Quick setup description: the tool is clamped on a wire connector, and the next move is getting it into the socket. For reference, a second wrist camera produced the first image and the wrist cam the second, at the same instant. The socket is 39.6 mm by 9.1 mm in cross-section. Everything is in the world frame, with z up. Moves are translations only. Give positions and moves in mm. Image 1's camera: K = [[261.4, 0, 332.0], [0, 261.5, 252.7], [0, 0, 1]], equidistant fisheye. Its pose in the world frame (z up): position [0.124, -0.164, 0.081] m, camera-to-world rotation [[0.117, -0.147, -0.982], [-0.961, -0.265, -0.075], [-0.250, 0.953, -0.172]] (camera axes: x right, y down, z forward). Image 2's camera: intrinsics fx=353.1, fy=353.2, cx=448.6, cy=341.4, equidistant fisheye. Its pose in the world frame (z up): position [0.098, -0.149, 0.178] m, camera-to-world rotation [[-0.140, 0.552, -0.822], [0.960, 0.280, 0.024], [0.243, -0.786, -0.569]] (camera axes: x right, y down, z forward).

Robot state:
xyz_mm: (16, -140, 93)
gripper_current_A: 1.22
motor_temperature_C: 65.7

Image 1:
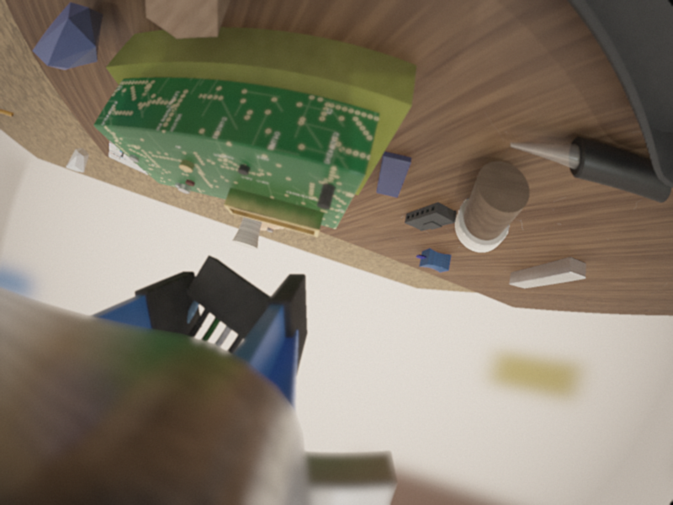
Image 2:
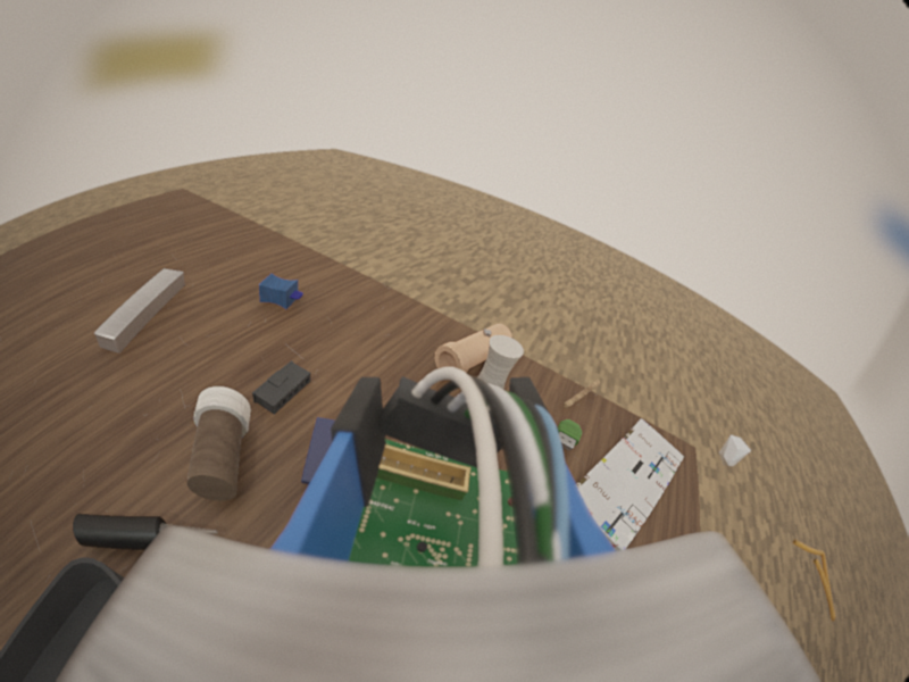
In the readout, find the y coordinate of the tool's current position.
-140 mm
